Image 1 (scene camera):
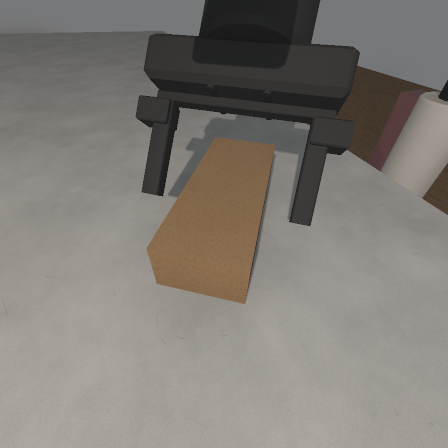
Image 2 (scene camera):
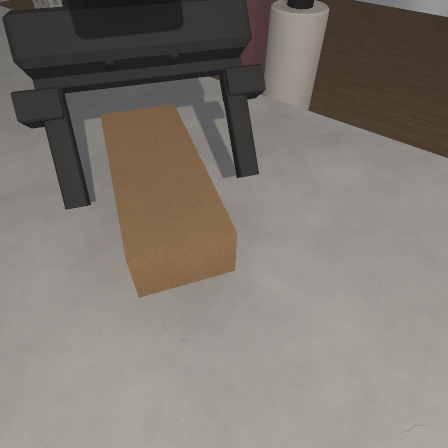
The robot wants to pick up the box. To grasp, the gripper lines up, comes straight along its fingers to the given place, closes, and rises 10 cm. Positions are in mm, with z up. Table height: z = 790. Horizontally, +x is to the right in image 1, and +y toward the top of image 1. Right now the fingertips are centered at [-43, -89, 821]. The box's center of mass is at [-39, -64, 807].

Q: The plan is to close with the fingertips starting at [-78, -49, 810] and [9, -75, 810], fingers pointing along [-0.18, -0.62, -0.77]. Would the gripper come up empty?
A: No
